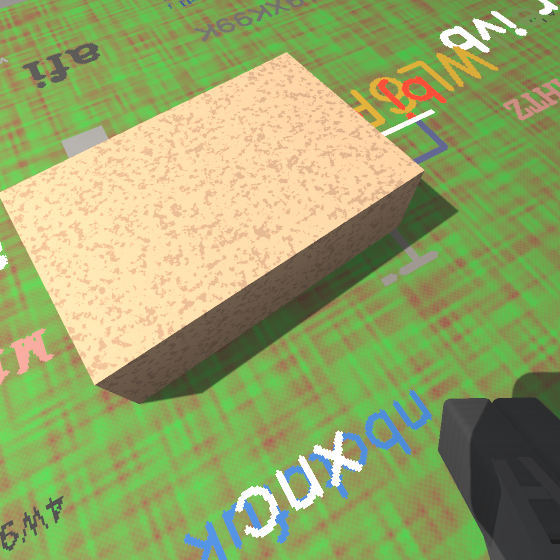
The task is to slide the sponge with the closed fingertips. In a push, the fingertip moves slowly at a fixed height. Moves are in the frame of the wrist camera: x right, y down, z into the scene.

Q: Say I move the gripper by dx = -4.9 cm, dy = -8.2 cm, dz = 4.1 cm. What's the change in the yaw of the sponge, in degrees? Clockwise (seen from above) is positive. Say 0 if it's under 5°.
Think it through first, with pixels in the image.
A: The push goes from (486, 425) to (273, 132).
In the image, it goes mostly up.
The center of mass is at (219, 211).
The push's line passes right of the center of mass.
Pushing up, right of the center of mass, turns it counterclockwise.
Answer: -45
